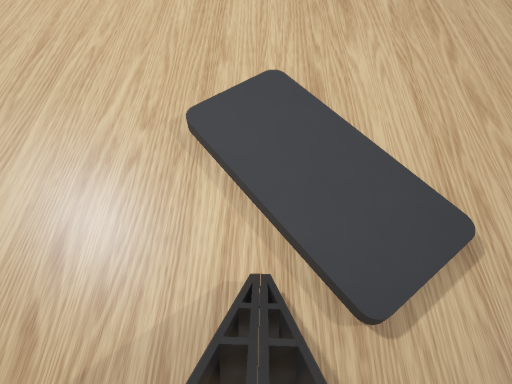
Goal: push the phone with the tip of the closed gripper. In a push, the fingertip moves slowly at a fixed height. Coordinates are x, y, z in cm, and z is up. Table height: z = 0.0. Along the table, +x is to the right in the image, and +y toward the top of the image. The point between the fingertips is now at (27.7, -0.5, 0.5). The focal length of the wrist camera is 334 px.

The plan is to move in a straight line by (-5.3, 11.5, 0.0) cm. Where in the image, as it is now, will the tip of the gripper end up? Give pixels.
(179, 111)

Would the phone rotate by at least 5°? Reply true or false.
false
